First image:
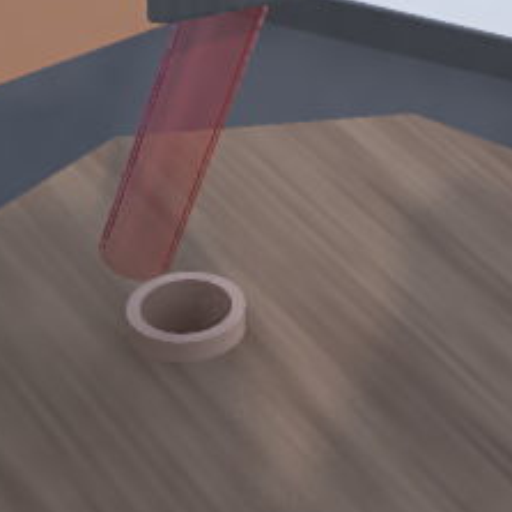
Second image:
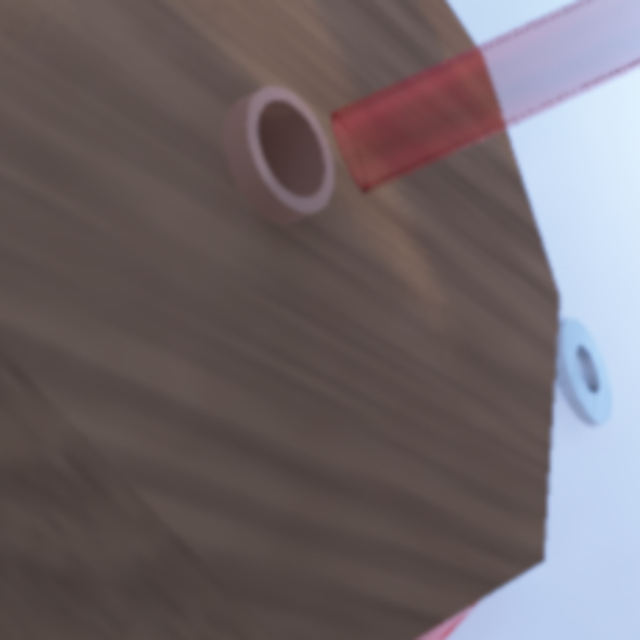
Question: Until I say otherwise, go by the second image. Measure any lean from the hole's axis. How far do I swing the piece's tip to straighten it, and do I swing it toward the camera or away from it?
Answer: 19.2°, away from the camera

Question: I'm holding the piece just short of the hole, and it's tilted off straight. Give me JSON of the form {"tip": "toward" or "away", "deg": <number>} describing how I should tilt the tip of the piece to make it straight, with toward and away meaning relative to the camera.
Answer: {"tip": "away", "deg": 19.2}

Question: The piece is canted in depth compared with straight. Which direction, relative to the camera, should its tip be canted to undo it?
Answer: Away from the camera

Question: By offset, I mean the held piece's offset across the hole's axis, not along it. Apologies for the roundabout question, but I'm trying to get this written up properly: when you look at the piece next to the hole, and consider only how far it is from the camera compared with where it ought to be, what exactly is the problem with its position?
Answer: It's too close to the camera

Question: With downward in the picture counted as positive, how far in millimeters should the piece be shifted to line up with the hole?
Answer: -2.8 mm

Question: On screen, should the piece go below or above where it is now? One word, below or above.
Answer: above
